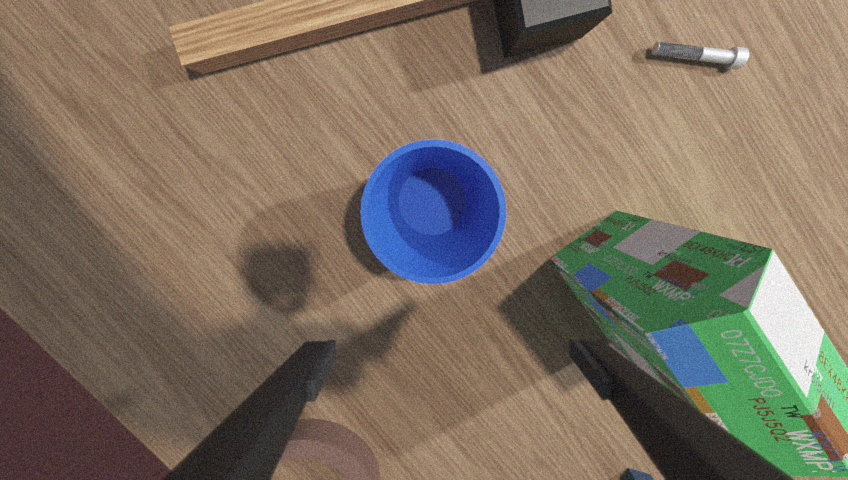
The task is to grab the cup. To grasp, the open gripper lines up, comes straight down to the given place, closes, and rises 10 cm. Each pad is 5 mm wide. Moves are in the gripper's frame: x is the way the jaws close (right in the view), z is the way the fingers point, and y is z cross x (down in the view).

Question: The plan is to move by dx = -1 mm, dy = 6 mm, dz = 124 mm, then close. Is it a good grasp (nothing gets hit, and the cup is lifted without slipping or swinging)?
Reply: No

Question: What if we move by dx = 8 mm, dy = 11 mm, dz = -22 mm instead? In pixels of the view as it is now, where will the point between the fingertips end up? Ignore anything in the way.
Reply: (492, 437)

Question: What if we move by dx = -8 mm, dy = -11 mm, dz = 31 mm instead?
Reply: (422, 277)

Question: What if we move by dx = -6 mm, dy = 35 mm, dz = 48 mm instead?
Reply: (429, 372)

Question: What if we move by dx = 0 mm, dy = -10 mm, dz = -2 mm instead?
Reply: (452, 316)
